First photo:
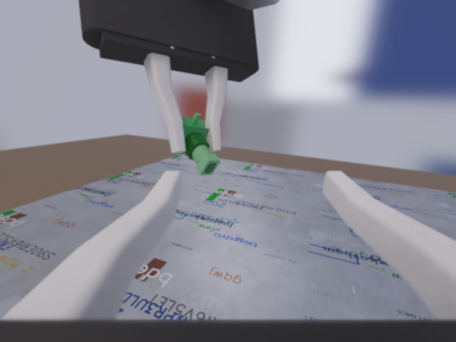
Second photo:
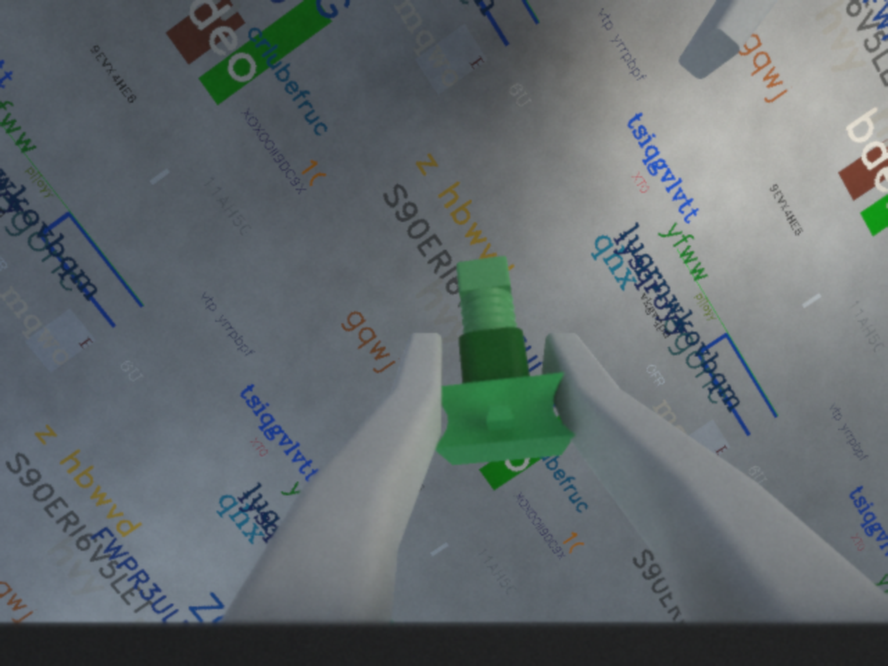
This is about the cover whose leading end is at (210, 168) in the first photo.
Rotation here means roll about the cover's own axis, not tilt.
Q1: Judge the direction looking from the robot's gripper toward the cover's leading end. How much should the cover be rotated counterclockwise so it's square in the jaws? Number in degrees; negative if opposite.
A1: -9

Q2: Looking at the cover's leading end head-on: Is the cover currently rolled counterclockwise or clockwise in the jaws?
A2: clockwise

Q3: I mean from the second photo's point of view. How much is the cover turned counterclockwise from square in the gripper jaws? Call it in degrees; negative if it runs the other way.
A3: 9
